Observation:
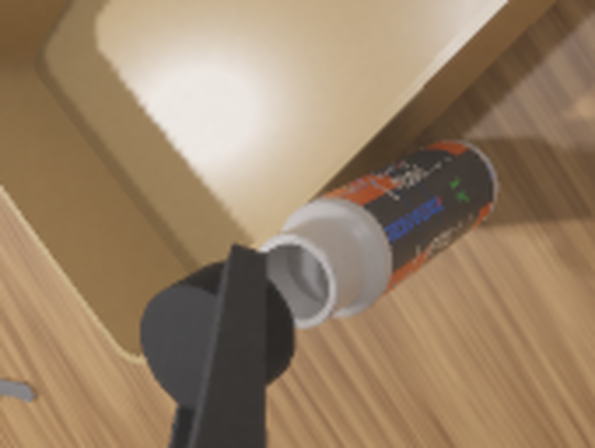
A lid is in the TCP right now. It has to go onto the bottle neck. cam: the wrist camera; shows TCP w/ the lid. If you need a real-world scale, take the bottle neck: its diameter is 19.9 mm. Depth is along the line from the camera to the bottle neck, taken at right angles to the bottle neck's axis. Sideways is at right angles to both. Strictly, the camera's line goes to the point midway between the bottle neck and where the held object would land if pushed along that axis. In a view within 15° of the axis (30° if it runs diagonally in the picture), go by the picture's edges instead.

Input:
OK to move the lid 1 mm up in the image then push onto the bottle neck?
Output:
Not yet. Swing the lid's rear end 2.1 degrees up in the image, pivoting on its leading end. Then make that move, and push it straight on.
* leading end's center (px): (238, 323)
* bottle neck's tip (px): (293, 282)
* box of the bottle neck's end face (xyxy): [252, 234, 337, 328]
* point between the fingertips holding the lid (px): (219, 332)
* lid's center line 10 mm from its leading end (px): (208, 344)
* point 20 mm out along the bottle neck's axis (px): (238, 315)
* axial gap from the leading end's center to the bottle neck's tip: 21 mm
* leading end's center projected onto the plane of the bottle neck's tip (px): (296, 288)
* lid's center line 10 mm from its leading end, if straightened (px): (207, 343)
